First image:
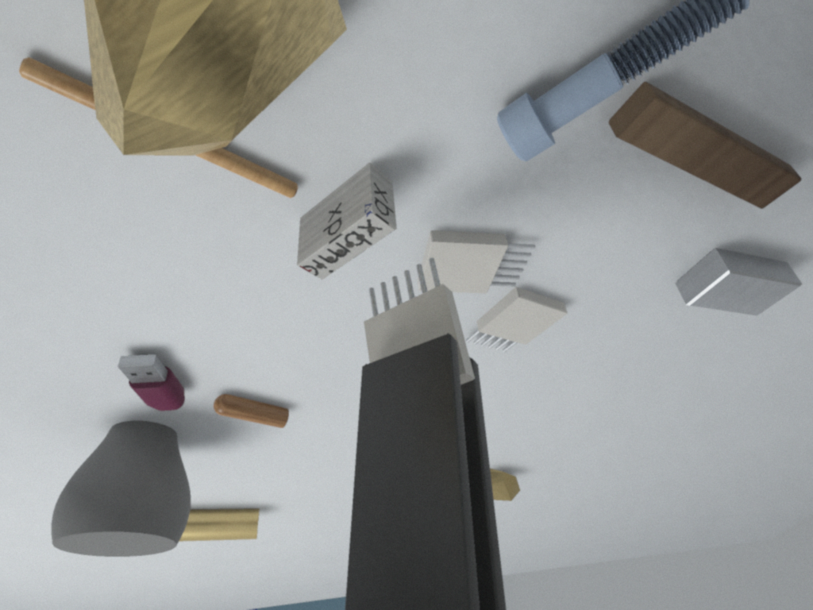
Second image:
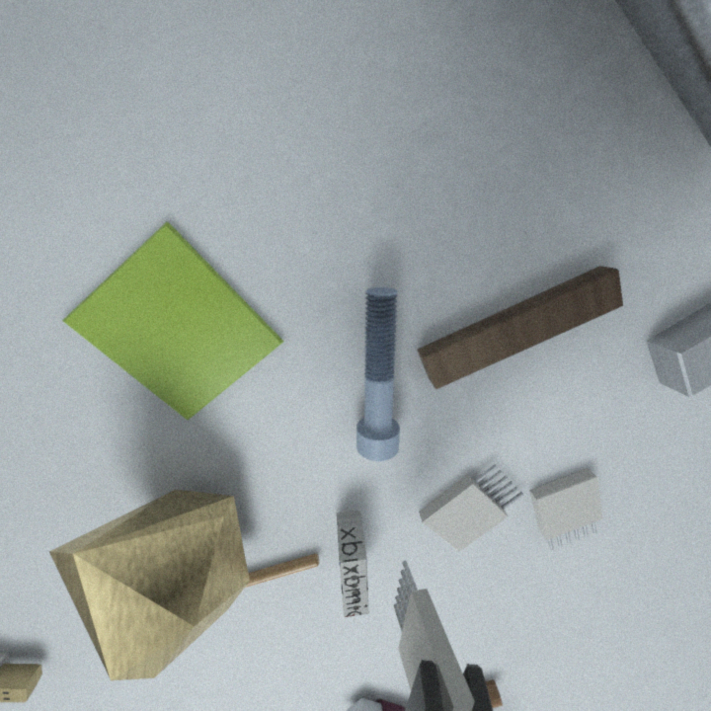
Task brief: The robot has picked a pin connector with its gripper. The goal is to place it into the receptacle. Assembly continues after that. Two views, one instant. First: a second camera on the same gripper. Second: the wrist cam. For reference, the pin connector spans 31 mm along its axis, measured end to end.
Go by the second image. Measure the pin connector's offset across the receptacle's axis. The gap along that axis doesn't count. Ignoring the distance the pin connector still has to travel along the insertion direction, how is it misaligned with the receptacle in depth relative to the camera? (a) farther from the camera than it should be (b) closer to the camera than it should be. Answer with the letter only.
b
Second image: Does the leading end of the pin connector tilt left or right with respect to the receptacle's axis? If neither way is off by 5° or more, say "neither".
Left
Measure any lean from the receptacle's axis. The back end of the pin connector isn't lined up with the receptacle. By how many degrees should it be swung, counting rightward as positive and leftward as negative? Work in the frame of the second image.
-7°
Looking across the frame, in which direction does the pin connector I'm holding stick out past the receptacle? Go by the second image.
To the right.
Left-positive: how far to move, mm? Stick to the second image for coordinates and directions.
13.4 mm
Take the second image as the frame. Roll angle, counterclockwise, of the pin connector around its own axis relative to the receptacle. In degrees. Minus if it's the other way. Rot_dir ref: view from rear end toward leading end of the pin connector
-9
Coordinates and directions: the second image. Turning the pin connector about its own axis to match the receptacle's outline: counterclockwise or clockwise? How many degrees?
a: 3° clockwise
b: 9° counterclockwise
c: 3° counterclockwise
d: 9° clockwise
b
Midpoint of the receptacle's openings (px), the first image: (345, 248)
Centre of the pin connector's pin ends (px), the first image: (400, 274)
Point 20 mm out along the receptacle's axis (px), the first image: (345, 317)
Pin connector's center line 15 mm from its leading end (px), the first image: (411, 327)
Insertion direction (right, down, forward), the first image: [-0.08, -0.80, 0.59]
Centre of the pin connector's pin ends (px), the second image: (399, 584)
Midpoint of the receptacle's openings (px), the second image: (354, 589)
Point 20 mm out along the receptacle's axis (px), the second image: (362, 674)
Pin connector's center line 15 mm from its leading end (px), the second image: (420, 644)
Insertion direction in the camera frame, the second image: [-0.11, -0.35, 0.93]
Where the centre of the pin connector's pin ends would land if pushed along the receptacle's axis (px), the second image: (396, 570)
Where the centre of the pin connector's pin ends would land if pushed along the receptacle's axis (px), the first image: (399, 262)
